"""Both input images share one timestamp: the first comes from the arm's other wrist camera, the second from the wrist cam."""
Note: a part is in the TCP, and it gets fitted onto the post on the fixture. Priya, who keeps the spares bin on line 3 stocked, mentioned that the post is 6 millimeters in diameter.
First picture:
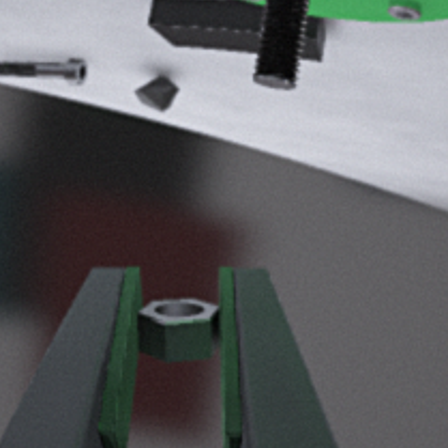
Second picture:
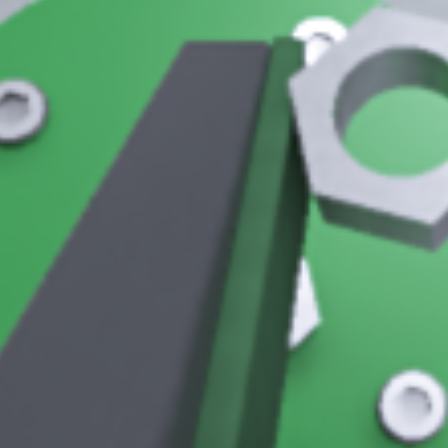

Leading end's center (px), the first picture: (179, 309)
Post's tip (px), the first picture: (274, 84)
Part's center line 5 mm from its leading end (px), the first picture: (180, 346)
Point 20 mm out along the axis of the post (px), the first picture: (247, 239)
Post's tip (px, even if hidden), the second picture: (256, 253)
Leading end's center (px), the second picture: (408, 147)
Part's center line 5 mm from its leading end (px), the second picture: (403, 111)
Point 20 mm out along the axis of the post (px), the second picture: (261, 170)
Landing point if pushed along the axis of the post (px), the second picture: (357, 277)
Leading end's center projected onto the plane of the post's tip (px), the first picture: (219, 72)

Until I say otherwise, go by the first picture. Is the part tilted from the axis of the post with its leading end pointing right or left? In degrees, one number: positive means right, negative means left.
-9

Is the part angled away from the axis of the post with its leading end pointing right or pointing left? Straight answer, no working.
Left

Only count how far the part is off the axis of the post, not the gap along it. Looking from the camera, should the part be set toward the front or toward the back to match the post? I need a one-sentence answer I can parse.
It should be set toward the back.

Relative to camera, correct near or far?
Far

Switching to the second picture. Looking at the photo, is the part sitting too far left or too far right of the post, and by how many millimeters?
Too far right, 7.1 mm

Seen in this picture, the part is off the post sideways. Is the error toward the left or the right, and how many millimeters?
Toward the right, 7.1 mm
